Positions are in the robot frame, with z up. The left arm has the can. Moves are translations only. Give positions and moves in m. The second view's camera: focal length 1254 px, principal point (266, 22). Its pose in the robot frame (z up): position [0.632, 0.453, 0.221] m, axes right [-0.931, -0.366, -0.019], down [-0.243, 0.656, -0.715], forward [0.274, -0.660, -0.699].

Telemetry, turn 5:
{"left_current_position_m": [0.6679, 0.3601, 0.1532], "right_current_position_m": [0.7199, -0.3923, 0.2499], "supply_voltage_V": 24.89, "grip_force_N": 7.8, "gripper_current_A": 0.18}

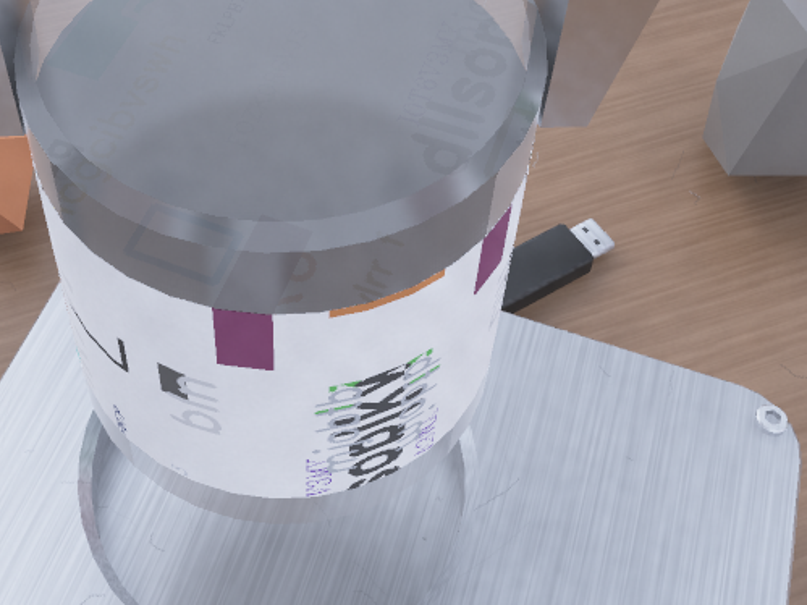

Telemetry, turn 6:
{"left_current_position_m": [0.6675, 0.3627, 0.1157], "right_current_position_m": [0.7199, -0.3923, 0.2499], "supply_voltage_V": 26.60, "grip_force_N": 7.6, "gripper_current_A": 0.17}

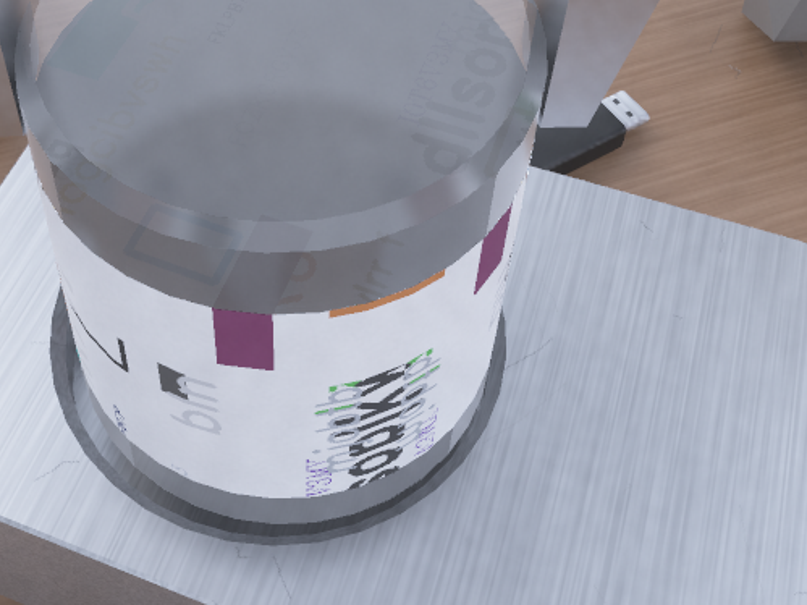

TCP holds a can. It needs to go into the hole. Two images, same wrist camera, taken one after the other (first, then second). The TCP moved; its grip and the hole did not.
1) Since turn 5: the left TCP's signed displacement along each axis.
[-0.0004, 0.0026, -0.0375]
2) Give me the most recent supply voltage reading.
26.60 V
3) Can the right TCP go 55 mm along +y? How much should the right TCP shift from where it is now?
[0.0000, 0.0550, 0.0000]
